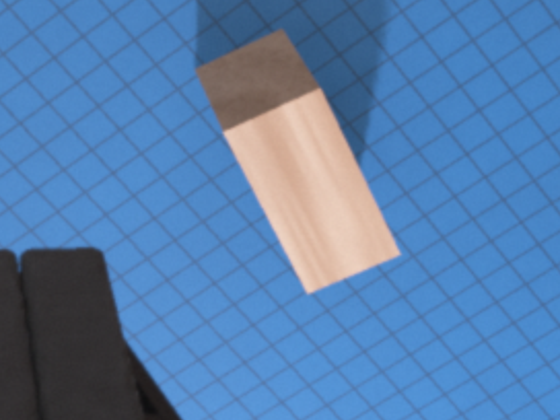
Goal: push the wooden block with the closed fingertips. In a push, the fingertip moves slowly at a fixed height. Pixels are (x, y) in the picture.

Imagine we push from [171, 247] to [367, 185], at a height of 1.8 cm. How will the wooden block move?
It slides, and turns counterclockwise by about 55° (seen from above).
